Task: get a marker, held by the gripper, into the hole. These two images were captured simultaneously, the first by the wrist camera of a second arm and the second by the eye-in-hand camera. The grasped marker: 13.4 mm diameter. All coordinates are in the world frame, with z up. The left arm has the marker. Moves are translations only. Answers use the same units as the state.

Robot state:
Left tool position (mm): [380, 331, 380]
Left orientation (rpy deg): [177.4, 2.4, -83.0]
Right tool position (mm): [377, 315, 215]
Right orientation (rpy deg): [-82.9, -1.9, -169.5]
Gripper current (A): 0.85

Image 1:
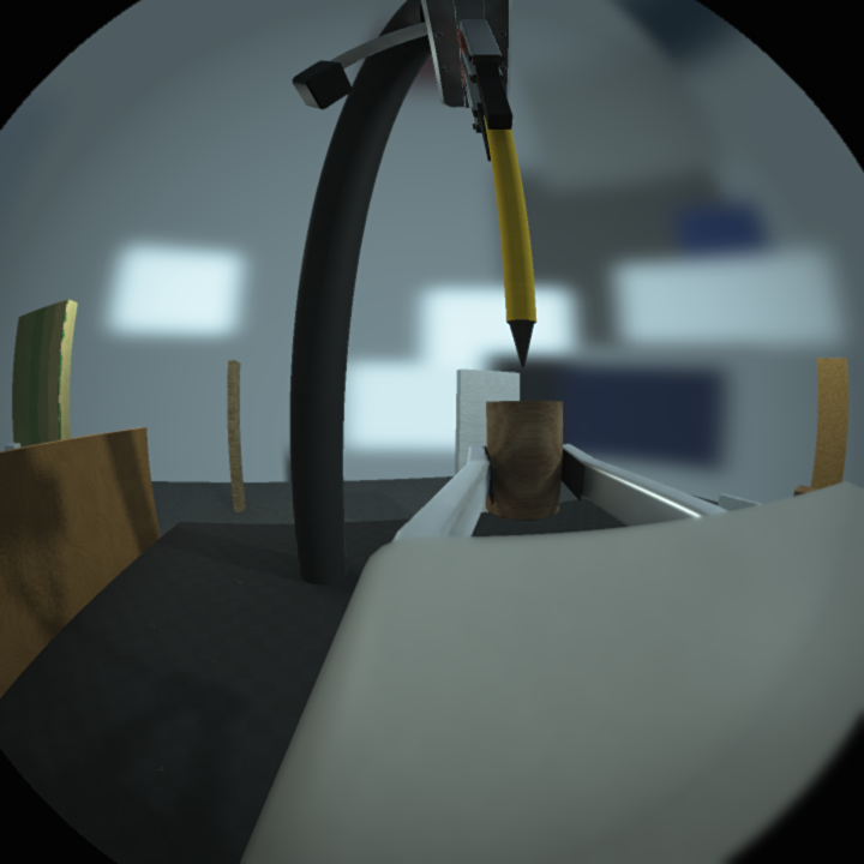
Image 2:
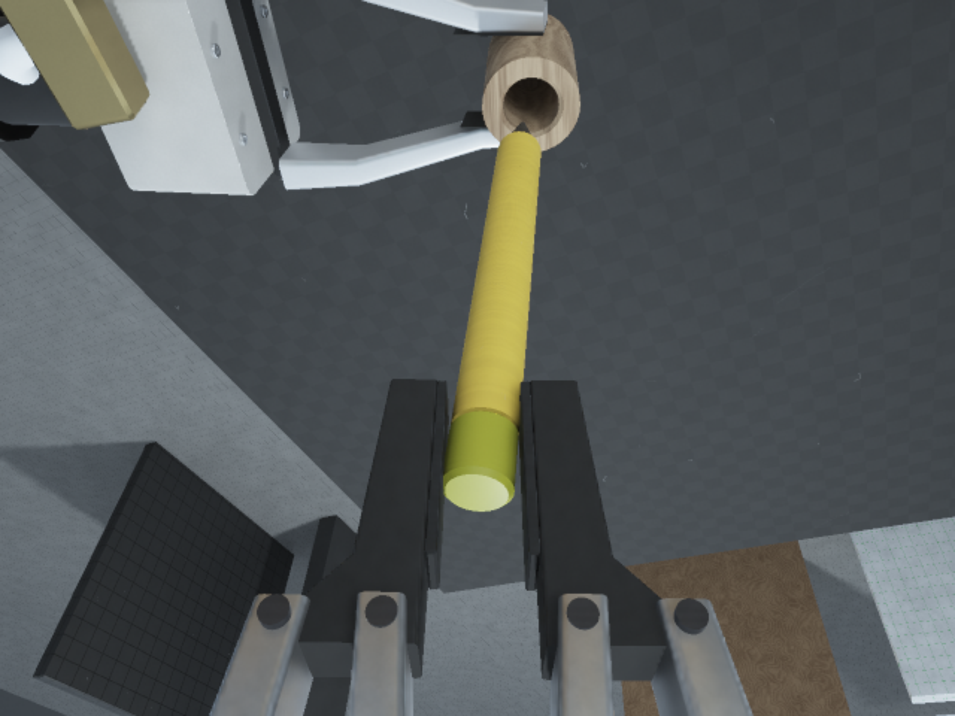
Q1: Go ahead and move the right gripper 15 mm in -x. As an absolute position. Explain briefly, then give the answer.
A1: Now at [377, 315, 215]
Move by [-15, 0, 0]
x: 377 - 15 = 362
y: 315 + 0 = 315
z: 215 + 0 = 215
Answer: [362, 315, 215]
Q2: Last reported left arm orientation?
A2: [177.4, 2.4, -83.0]
